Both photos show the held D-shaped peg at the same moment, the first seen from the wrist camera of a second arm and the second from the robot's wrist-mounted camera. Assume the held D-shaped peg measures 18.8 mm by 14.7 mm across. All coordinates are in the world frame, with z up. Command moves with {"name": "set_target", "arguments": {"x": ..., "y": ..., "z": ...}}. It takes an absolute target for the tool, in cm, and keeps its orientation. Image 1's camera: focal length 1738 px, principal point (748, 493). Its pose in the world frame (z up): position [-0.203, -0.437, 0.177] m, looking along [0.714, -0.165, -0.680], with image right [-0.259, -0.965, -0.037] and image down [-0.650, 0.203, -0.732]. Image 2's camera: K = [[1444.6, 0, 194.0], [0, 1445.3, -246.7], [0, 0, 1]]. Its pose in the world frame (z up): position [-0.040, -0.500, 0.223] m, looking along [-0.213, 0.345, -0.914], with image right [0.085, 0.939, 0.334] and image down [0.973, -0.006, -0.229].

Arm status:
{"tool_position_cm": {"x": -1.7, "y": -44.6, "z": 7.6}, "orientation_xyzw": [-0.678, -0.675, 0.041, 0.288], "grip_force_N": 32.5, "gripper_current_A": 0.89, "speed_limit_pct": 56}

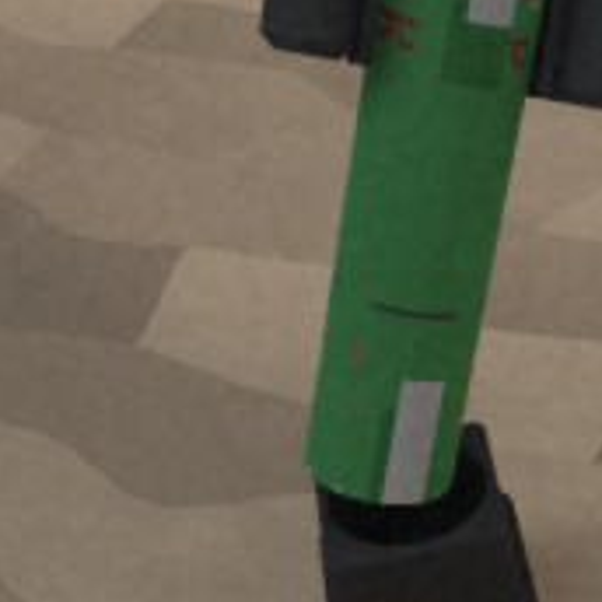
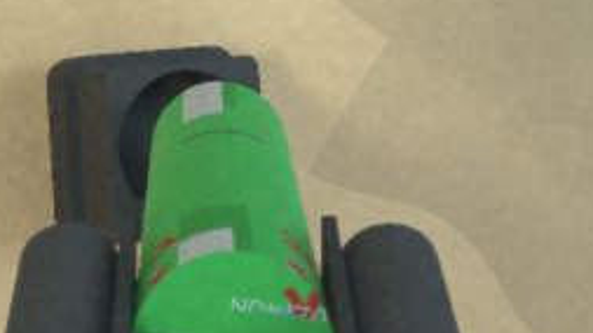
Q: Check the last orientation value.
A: [-0.678, -0.675, 0.041, 0.288]
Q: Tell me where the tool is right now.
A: {"x": -1.7, "y": -44.6, "z": 7.6}
